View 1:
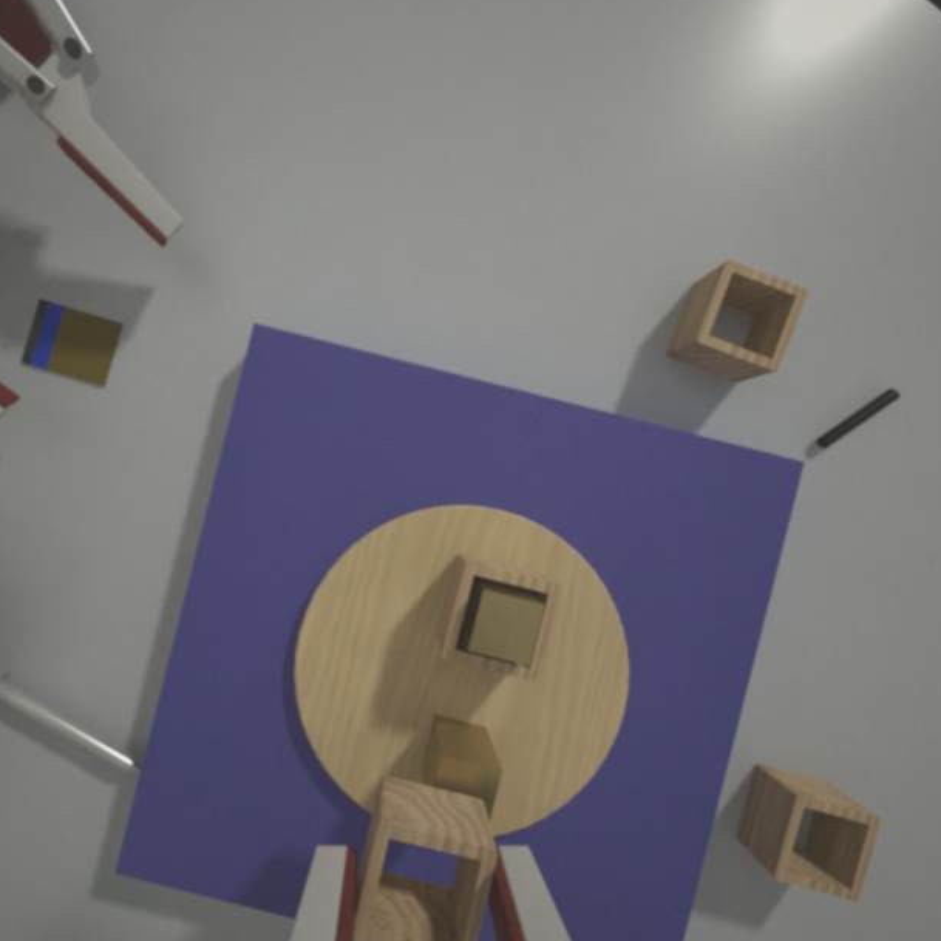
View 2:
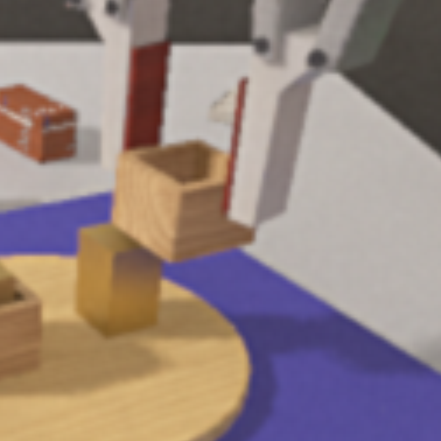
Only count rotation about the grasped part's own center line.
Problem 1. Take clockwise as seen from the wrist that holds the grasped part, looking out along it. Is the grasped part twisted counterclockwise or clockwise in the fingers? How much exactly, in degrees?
13° clockwise
